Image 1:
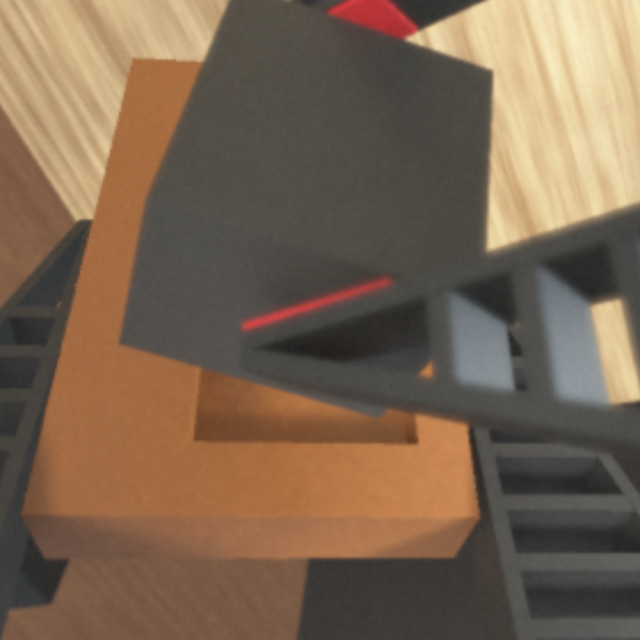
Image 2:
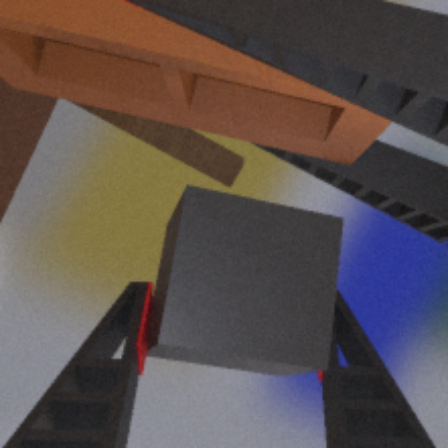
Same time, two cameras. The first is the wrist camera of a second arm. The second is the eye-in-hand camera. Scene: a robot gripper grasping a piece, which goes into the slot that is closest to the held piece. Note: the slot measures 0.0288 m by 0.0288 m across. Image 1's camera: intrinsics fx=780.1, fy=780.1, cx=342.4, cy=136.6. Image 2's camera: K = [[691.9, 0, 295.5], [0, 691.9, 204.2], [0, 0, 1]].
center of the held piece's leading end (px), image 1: (279, 268)
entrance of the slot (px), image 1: (305, 339)
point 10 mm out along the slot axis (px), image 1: (310, 299)
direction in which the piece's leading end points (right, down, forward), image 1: [-0.29, 0.62, 0.73]
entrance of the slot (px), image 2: (259, 109)
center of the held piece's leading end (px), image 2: (249, 221)
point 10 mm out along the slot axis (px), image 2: (248, 160)
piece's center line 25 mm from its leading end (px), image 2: (229, 353)
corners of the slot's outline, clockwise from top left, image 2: (178, 68), (345, 108), (324, 142), (189, 110)
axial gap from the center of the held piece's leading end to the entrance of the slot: 20.7 mm
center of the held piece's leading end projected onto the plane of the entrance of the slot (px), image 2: (272, 118)
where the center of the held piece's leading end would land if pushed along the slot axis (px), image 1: (273, 356)
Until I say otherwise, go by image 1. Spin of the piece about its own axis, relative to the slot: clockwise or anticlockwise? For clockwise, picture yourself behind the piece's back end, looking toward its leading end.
clockwise
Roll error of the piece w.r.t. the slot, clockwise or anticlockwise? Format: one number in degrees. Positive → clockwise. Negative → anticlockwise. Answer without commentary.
+10
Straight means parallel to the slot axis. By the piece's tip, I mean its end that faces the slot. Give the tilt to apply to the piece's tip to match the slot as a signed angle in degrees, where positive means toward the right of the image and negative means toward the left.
+11°
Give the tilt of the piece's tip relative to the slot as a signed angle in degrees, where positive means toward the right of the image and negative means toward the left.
-11°
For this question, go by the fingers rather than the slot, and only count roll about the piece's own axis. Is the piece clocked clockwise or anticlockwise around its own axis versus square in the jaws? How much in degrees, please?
clockwise, 12°
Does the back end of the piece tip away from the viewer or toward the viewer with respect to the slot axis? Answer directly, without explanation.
toward
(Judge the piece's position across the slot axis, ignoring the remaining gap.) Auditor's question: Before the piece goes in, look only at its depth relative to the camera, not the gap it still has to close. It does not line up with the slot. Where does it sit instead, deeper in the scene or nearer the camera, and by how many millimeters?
Nearer the camera, 3.0 mm
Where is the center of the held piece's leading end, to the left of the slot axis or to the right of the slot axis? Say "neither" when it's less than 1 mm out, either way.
left
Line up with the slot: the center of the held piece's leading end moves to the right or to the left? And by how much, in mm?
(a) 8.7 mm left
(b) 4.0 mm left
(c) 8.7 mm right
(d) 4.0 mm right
d
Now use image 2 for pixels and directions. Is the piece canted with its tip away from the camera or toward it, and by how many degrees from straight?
Tip away from the camera, 11°
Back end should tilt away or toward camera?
away
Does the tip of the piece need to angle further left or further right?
Further right
